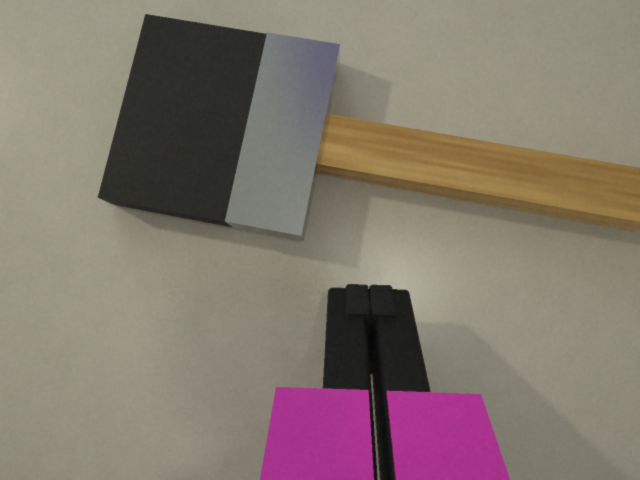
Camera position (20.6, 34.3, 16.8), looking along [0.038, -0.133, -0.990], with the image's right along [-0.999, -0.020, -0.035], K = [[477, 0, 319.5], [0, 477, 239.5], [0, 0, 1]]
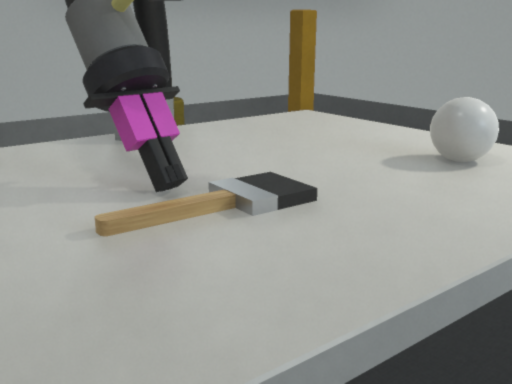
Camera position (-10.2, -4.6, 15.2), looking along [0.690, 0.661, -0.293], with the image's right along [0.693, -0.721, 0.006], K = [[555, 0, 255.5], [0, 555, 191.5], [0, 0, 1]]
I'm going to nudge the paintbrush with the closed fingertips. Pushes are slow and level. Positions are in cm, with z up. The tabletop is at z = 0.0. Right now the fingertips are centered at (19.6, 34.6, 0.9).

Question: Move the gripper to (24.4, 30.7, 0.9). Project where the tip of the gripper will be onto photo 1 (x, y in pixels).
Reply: (227, 198)

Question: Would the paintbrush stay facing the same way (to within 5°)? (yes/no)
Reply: no
